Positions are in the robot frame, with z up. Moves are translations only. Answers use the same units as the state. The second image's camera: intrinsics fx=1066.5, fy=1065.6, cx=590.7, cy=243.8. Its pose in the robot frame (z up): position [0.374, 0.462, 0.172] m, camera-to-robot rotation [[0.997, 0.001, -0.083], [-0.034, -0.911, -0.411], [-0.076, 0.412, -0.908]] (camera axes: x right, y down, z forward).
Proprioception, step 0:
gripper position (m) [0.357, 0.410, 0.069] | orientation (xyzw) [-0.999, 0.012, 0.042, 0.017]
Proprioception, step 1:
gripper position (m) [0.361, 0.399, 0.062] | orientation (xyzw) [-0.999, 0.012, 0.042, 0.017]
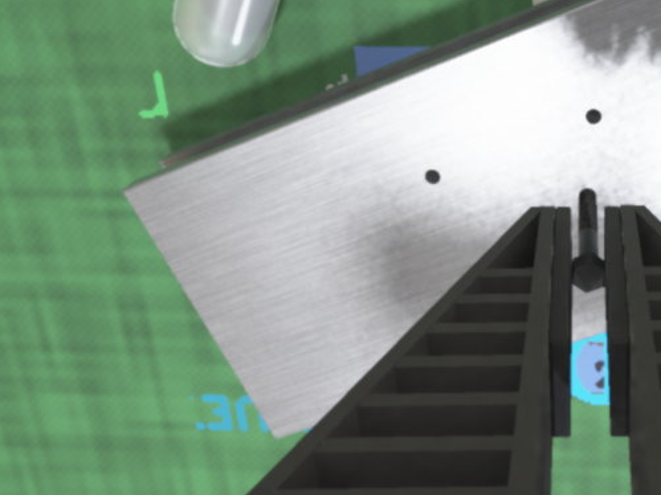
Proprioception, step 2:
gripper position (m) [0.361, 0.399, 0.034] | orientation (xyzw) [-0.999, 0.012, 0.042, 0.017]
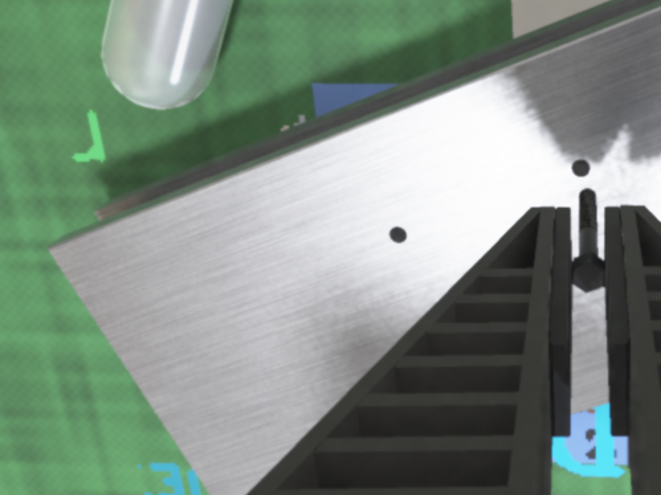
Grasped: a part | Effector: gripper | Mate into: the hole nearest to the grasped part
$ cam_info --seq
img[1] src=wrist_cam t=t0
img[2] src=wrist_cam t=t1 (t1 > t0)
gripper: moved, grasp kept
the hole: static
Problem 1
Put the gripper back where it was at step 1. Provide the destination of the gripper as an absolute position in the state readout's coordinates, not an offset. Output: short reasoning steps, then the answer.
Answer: Now at [0.361, 0.399, 0.034]
Move by [0.000, 0.000, 0.028]
x: 0.361 + 0.000 = 0.361
y: 0.399 + 0.000 = 0.399
z: 0.034 + 0.028 = 0.062
Answer: [0.361, 0.399, 0.062]
